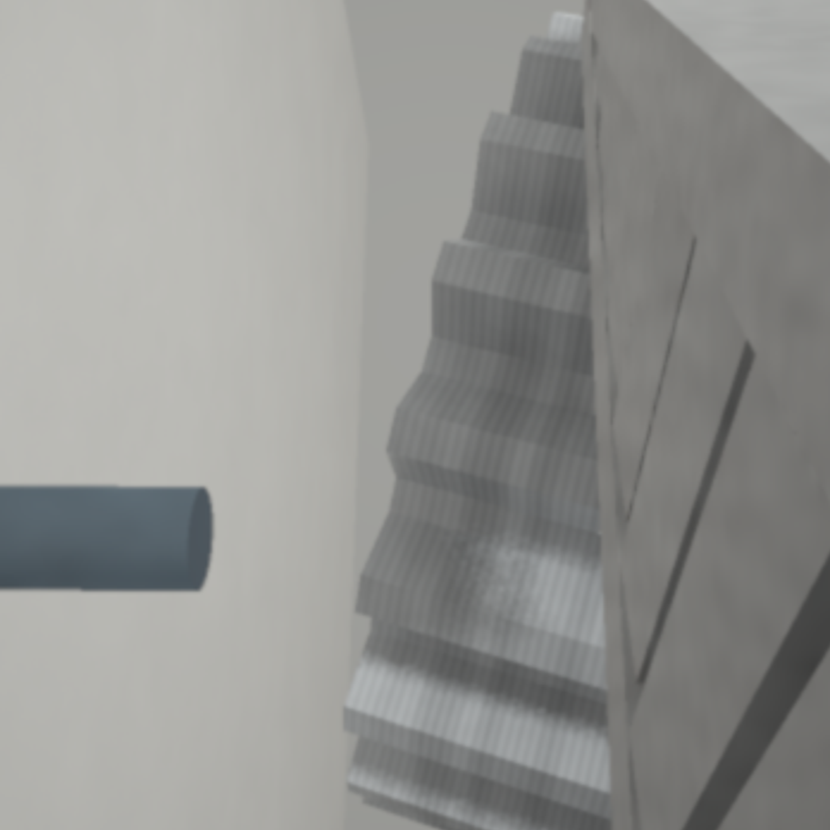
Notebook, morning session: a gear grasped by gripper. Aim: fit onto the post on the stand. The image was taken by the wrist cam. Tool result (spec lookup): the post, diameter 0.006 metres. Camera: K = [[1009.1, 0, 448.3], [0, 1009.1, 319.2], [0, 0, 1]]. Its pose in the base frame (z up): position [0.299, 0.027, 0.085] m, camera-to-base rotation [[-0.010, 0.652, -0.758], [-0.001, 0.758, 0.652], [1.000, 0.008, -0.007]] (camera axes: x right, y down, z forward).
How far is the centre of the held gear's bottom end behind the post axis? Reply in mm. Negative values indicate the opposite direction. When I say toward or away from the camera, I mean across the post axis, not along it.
-1.9
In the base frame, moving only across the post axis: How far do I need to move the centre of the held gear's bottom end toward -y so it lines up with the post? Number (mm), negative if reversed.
-6.7
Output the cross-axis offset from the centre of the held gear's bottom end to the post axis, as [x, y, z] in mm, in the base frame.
[4.8, 6.7, 0.0]
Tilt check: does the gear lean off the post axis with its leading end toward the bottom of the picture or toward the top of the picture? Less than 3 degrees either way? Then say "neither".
up
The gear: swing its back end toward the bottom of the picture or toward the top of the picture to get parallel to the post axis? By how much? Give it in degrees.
14.5 degrees up
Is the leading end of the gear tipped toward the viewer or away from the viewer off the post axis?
away
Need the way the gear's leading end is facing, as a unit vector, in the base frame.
[-0.29, -0.05, -0.96]
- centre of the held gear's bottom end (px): (484, 402)
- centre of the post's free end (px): (200, 538)
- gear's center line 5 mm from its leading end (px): (569, 423)
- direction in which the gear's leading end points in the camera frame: [-0.95, -0.23, 0.19]
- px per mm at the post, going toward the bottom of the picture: 17.4
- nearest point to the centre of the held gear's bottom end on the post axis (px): (483, 541)
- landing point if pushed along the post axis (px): (198, 399)
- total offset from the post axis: 8.3 mm
